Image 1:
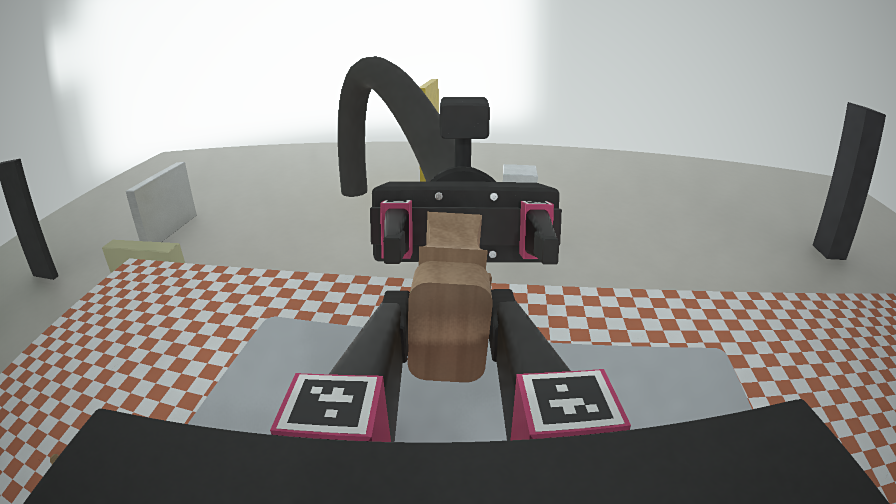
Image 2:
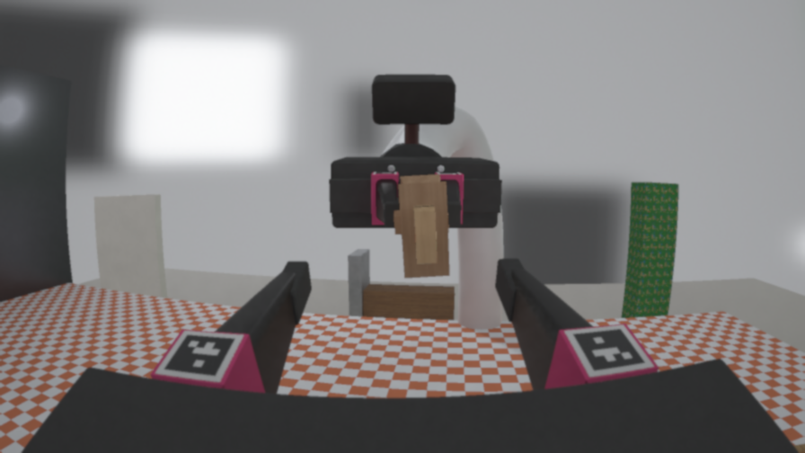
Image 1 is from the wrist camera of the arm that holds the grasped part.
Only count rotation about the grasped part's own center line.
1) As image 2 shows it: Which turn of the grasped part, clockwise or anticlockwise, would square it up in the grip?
clockwise
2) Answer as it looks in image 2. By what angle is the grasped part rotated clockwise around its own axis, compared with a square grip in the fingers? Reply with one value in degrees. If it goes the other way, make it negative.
-4
